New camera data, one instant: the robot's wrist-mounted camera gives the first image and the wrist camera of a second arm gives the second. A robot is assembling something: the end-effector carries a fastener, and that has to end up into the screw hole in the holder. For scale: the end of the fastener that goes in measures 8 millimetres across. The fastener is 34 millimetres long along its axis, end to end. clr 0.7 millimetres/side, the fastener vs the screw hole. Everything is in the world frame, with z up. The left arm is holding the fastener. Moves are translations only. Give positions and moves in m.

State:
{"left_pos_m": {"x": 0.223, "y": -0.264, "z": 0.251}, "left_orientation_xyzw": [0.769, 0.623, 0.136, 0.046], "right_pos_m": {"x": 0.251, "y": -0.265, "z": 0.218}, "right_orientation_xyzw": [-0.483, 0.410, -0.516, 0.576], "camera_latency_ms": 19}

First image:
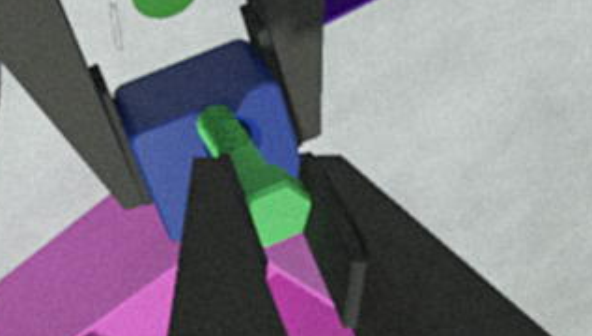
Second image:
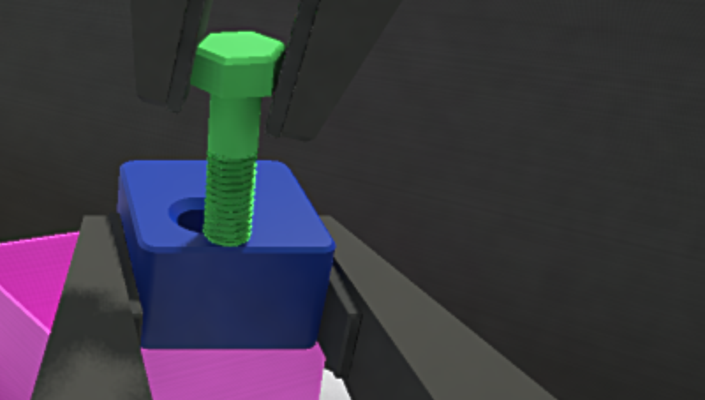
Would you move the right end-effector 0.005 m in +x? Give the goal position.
{"x": 0.256, "y": -0.265, "z": 0.218}
